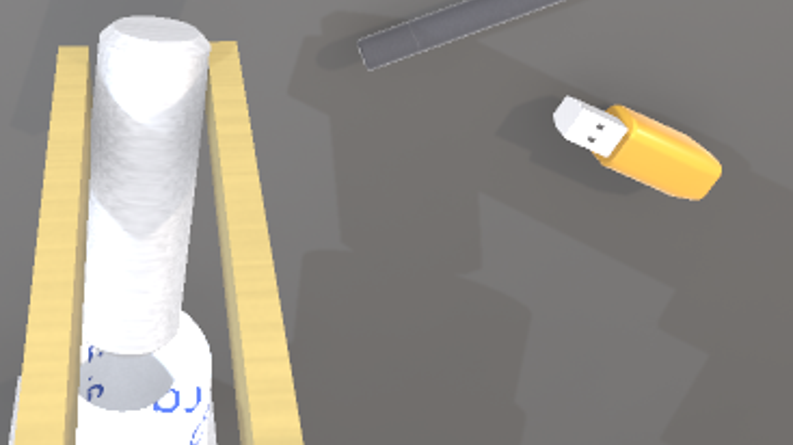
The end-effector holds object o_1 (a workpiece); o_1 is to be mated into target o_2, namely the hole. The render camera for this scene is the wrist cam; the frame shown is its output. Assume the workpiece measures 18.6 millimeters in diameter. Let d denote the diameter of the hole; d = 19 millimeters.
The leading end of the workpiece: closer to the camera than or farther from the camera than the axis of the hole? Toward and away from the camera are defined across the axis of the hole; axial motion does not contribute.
farther
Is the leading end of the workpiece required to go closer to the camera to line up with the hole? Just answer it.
yes
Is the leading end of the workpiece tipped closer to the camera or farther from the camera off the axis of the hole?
closer
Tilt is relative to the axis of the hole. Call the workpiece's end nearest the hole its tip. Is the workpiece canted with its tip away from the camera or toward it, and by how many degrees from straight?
Tip toward the camera, 12°
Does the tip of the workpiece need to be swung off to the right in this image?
Yes.
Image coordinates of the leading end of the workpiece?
(124, 330)
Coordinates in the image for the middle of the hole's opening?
(123, 359)
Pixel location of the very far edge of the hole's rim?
(124, 315)
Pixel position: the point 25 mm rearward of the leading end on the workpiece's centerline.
(139, 191)
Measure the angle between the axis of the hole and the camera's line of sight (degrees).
43
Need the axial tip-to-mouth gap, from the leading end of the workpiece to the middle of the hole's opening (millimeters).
5.0
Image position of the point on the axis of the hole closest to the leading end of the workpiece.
(124, 335)
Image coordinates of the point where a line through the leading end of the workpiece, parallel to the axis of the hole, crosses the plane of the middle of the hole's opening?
(123, 353)
